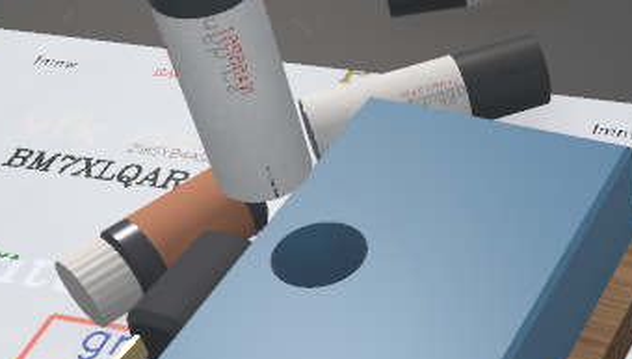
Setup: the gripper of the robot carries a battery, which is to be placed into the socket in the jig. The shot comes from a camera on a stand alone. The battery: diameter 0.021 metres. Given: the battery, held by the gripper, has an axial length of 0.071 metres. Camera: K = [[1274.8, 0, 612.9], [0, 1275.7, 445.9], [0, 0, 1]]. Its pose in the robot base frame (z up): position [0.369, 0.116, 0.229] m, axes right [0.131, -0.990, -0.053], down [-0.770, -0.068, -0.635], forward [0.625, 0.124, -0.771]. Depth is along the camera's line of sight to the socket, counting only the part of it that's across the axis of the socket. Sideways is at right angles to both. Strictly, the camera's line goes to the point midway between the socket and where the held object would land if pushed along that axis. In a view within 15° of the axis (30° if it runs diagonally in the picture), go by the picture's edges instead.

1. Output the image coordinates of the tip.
(265, 171)
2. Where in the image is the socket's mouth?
(319, 254)
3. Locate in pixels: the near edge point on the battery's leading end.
(274, 201)
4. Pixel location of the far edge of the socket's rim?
(309, 224)
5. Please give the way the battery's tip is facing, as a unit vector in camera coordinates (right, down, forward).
[0.05, 0.62, 0.79]
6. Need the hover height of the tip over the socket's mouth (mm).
15.4 mm
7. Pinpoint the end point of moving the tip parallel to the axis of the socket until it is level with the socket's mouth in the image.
(282, 225)
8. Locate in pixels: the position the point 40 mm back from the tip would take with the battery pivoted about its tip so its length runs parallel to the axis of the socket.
(211, 8)
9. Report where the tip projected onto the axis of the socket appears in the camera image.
(302, 200)
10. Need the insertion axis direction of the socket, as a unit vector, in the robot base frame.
[0.00, 0.00, -1.00]
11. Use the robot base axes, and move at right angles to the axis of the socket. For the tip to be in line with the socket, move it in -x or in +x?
-x
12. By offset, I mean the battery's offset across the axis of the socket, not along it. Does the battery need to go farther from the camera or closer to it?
Closer to the camera, by 13.1 mm.
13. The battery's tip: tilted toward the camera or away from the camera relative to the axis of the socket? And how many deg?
Away, 1°
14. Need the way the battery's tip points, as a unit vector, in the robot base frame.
[0.02, 0.00, -1.00]
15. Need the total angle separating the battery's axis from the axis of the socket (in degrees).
1°
